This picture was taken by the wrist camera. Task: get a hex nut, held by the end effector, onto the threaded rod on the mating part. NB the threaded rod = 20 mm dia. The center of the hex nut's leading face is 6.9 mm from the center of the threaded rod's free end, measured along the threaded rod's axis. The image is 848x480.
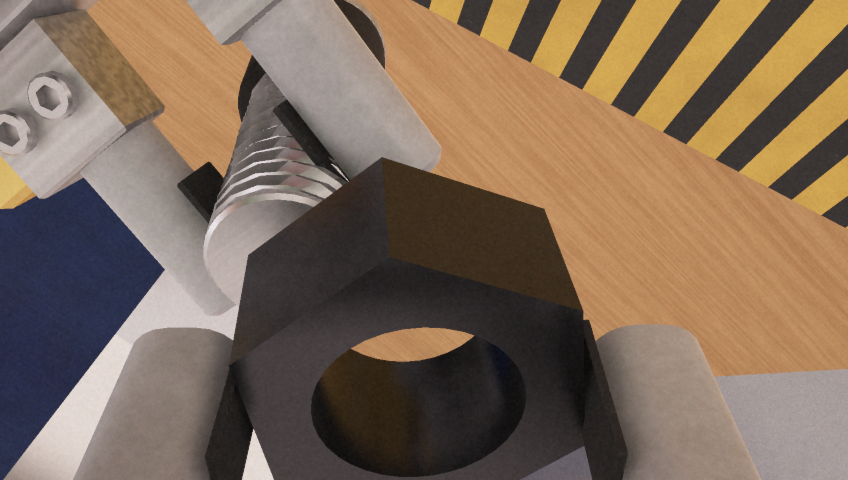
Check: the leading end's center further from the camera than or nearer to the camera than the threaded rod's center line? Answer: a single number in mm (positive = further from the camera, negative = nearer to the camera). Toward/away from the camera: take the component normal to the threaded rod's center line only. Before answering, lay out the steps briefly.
Leading end at (408, 295), threaded rod at (283, 262)
Gap along the axis ≈ 6.9 mm
Pushed straight on, it lands at (406, 259)
Its miss has a component of 12.4 px nearer to the camera
Scale that way ≈ 6.57 px/mm
Offset = 12.4 / 6.57 = 1.9 mm
Answer: -1.9

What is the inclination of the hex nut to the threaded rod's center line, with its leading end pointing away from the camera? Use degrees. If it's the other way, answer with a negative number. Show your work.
Leading end at (408, 295)
10 mm back along its center line: (414, 357)
If it were straight, that would be at (409, 357)
The difference has a component of 0.5 px nearer to the camera
At about 7.05 px/mm, that's 0.5 / 7.05 = 0.1 mm
Its back end leans asin(0.1 / 10) = 1° that way, so its leading end points further from the camera
Answer: 1
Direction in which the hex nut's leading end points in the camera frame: [-0.08, -0.58, 0.81]
